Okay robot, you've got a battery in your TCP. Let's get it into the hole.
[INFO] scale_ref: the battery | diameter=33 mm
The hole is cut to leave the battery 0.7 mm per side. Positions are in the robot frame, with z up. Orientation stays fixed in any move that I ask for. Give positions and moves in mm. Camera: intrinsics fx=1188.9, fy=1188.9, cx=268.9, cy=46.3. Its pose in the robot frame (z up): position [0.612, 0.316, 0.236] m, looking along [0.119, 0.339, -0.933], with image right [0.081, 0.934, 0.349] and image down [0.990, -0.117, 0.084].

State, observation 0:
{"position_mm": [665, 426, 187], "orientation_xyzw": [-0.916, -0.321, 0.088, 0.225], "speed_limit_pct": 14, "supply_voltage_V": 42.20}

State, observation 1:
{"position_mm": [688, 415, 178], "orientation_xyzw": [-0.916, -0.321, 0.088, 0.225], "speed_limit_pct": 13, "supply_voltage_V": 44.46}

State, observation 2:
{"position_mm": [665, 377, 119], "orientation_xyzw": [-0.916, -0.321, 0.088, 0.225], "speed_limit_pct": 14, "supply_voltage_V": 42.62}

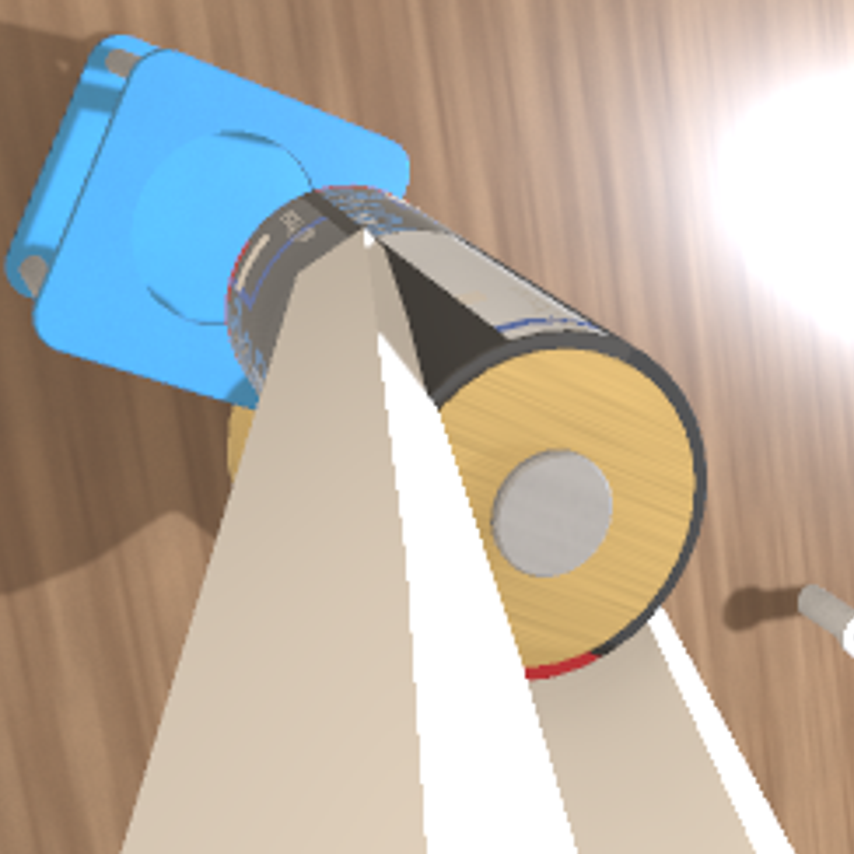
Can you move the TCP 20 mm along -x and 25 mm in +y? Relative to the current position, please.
[-20, 25, 0]
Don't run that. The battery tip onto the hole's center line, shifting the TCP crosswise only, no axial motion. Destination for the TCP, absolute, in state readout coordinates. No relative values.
[665, 375, 119]
